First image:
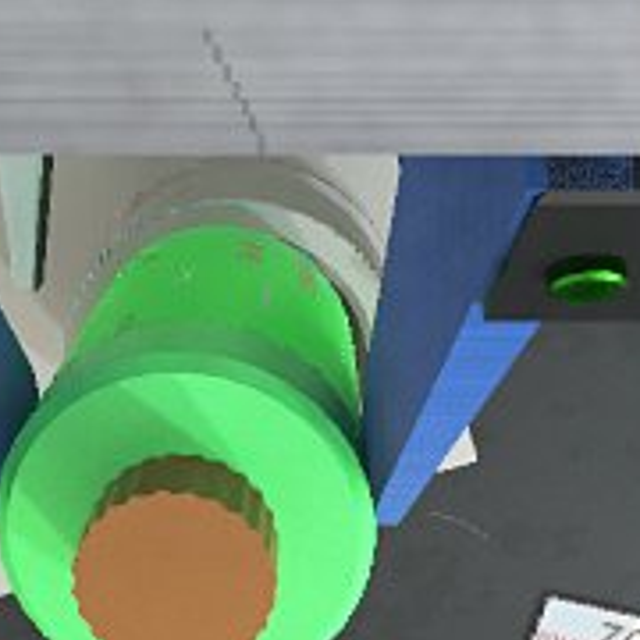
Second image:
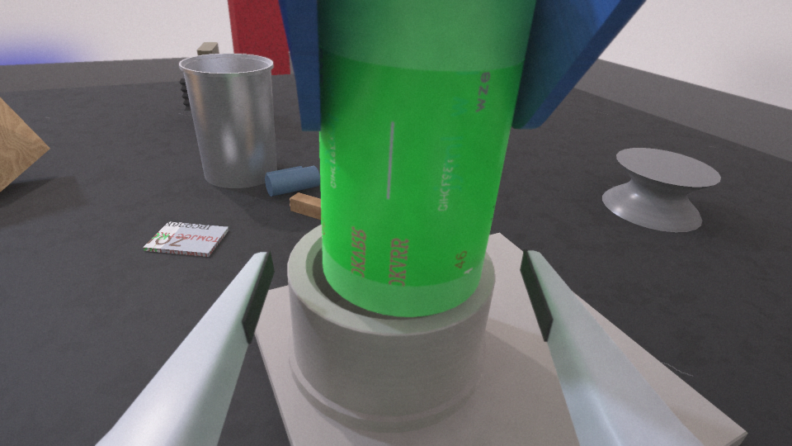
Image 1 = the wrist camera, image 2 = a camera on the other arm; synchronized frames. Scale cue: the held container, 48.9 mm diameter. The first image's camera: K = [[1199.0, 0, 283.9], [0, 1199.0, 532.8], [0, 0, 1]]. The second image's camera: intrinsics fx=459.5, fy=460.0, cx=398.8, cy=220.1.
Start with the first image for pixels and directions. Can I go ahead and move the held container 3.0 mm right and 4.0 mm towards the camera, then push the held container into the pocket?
No. That move goes the wrong way. Move the held container 3.0 mm right and 4.0 mm away from the camera. Then slide it straight in.
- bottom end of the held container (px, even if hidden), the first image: (223, 354)
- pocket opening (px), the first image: (236, 375)
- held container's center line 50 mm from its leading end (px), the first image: (203, 449)
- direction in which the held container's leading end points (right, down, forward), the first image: [0.02, -0.43, 0.90]
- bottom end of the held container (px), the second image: (401, 267)
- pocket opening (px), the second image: (392, 260)
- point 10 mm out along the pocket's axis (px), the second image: (393, 234)
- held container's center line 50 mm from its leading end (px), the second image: (415, 111)
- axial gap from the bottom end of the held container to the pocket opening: 0.5 mm
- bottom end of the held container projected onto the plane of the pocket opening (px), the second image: (401, 268)
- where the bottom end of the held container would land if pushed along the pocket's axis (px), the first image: (223, 353)
